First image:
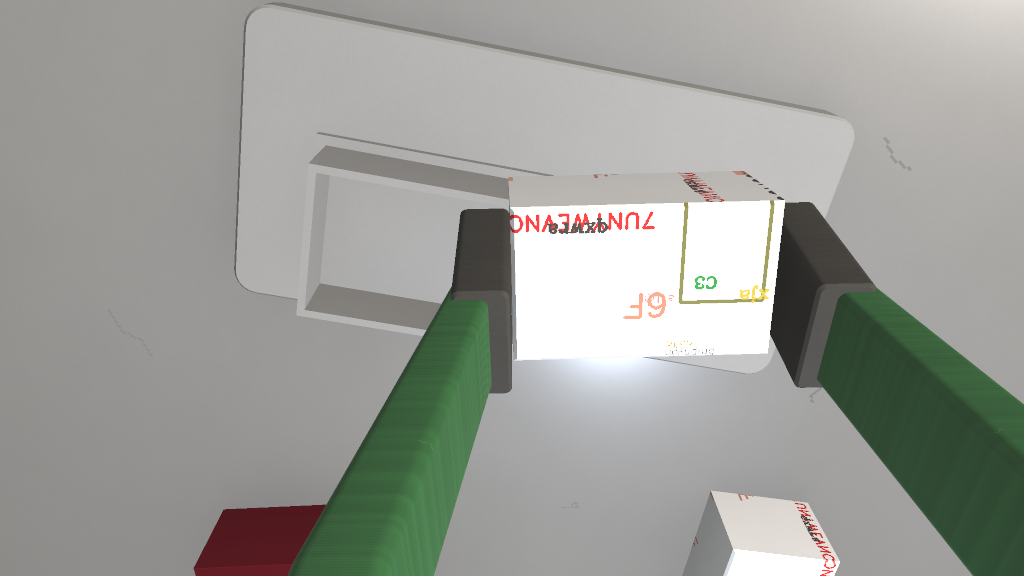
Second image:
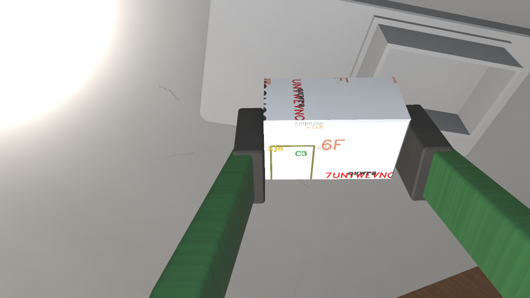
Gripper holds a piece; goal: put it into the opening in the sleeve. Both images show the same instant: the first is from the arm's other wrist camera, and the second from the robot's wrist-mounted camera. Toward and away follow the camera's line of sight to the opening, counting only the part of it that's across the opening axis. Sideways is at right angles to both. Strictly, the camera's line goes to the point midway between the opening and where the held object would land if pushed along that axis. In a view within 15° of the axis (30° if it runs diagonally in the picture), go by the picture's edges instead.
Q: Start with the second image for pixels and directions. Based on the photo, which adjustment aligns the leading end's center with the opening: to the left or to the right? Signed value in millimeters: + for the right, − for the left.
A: 36

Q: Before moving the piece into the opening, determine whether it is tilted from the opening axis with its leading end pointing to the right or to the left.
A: Right

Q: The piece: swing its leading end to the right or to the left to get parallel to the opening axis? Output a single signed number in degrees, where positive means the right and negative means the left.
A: -2

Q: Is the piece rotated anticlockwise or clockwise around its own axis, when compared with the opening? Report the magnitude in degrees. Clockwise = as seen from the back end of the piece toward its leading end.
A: Anticlockwise, 12°

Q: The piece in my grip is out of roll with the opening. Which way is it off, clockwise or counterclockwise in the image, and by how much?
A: Counterclockwise, by 12°.

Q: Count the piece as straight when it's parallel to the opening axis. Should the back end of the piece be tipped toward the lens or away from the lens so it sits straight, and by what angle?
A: Toward the lens, 2°

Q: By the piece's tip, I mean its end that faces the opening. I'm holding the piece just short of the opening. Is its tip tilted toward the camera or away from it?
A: Toward the camera.

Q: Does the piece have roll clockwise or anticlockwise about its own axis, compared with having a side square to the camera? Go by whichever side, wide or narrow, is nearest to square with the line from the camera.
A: Clockwise
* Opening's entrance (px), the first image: x=426, y=264
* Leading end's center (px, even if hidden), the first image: x=623, y=242
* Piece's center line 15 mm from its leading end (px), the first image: x=636, y=268
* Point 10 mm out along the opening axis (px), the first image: x=420, y=284
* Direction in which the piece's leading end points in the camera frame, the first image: [-0.02, -0.36, 0.93]
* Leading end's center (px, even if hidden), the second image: x=325, y=108
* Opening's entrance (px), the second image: x=434, y=95
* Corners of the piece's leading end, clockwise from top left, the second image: x=266, y=79, x=391, y=77, x=377, y=133, x=267, y=134
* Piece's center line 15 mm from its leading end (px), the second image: x=329, y=136
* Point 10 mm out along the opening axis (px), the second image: x=443, y=112
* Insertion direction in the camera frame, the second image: [0.00, -0.68, 0.74]
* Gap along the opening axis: 1 mm
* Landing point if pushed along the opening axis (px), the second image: x=324, y=106
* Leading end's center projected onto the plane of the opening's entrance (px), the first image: x=622, y=240

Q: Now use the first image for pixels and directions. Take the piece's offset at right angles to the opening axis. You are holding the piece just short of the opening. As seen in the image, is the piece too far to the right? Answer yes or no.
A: Yes

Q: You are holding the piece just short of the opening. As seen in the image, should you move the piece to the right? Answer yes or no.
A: No

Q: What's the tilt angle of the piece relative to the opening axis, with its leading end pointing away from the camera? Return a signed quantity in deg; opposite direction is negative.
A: 3

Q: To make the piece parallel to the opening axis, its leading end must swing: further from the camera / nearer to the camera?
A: Nearer
